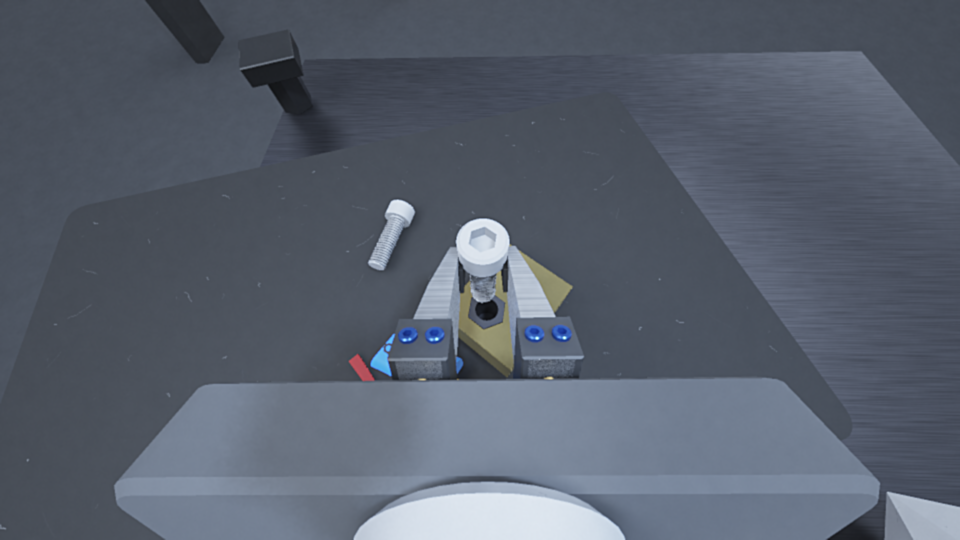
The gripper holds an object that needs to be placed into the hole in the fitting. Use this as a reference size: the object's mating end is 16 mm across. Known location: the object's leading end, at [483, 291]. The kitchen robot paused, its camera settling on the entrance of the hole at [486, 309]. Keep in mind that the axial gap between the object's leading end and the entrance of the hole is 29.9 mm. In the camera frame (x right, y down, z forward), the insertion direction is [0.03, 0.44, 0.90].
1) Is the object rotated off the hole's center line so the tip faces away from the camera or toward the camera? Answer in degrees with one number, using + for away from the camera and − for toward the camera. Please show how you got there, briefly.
Tip at [483, 291]
50 mm back along its center line: [482, 256]
If it were straight, that would be at [482, 256]
The difference has a component of 0.0 px away from the camera
At about 1.71 px/mm, that's 0.0 / 1.71 = 0.0 mm
Its upper end leans asin(0.0 / 50) = 0° that way
=> 0
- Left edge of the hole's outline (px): [475, 309]
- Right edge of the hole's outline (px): [498, 309]
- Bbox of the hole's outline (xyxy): [475, 298, 498, 320]
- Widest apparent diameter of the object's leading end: 22 px
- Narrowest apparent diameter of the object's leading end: 20 px
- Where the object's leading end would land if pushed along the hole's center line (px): [483, 305]
